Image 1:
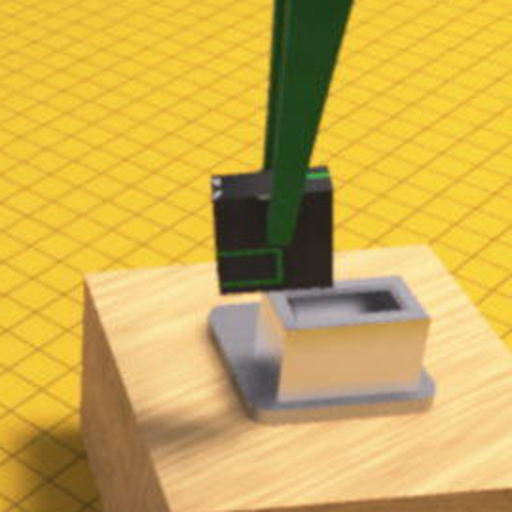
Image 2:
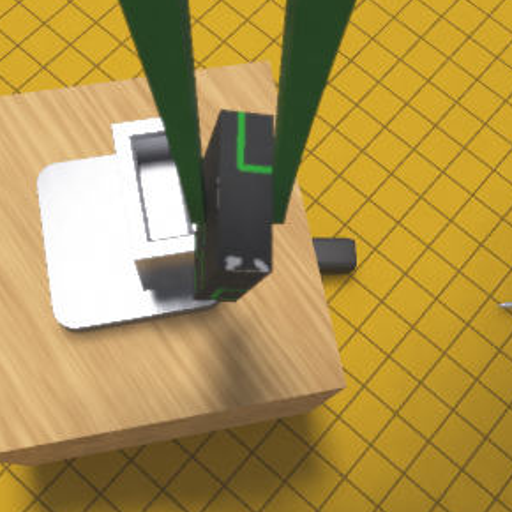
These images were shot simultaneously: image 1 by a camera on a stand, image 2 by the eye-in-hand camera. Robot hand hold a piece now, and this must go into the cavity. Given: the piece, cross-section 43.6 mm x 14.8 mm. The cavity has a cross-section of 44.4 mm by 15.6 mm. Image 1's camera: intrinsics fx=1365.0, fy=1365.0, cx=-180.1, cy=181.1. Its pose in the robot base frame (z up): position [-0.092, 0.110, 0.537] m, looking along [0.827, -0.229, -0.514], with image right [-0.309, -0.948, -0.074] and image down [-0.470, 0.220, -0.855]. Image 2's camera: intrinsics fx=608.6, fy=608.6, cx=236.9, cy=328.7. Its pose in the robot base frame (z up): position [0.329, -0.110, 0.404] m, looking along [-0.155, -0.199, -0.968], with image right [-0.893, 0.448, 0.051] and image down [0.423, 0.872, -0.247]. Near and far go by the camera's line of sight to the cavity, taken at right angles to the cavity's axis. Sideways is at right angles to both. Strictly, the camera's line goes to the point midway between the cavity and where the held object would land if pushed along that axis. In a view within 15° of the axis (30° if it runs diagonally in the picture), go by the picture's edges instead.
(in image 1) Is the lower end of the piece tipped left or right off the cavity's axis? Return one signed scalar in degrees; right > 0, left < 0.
5
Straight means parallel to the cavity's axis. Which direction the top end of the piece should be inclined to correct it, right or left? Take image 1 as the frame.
It should be inclined to the right.
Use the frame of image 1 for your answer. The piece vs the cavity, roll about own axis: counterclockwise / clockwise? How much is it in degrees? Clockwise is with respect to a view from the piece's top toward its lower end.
11° clockwise
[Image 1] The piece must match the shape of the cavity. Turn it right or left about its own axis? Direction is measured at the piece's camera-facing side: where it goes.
right
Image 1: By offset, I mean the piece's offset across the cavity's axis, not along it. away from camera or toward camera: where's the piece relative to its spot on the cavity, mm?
toward camera, 29 mm
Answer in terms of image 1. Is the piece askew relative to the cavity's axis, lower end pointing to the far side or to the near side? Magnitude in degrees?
10° to the far side
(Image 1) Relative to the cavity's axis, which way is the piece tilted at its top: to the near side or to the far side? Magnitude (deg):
10° to the near side
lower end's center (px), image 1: (273, 279)
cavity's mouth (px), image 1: (344, 301)
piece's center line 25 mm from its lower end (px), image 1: (272, 233)
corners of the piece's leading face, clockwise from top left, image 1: (216, 270), (327, 262), (333, 288), (219, 295)
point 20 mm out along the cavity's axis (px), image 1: (350, 262)
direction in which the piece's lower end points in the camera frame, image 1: [0.22, 0.77, 0.60]
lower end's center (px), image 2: (215, 239)
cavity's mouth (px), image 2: (161, 184)
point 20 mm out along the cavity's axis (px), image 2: (157, 158)
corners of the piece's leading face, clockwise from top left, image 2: (196, 177), (237, 181), (235, 302), (192, 300)
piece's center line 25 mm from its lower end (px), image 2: (228, 218)
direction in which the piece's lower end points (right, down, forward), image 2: [-0.19, 0.11, 0.97]
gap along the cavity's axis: 0.026 m
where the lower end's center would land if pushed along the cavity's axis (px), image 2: (214, 265)
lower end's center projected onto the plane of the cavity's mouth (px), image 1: (267, 329)
